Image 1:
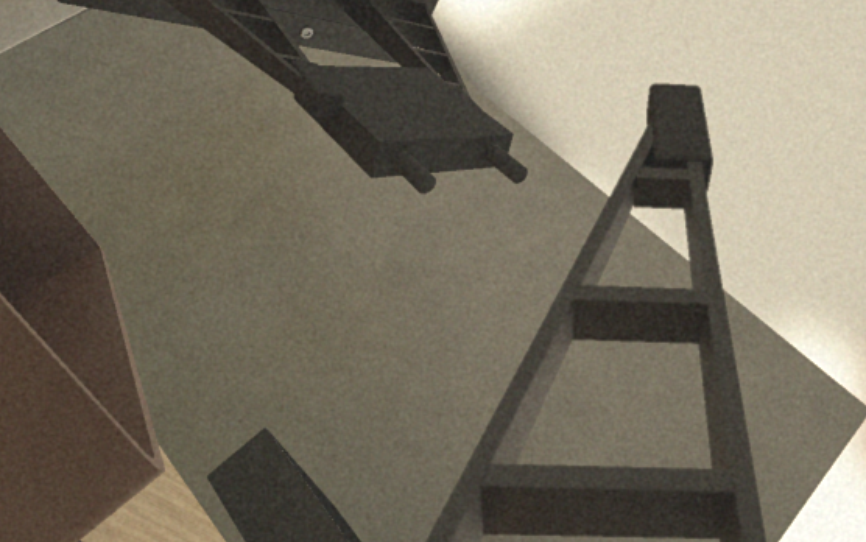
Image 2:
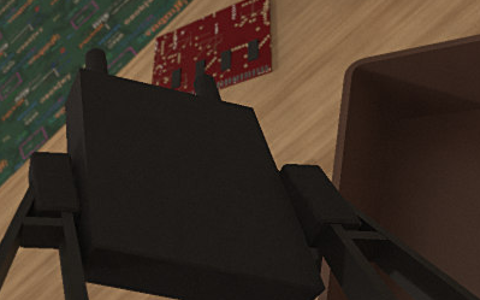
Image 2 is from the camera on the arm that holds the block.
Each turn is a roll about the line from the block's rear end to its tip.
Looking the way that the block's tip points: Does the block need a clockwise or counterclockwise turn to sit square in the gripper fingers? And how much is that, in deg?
Counterclockwise, 9°
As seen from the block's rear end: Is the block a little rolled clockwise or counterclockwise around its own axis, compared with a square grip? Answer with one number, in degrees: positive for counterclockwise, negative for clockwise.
-9
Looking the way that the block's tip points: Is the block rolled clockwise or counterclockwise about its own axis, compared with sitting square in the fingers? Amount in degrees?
Clockwise, 9°
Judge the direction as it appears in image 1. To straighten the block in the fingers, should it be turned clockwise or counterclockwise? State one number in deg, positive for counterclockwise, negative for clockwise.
-9
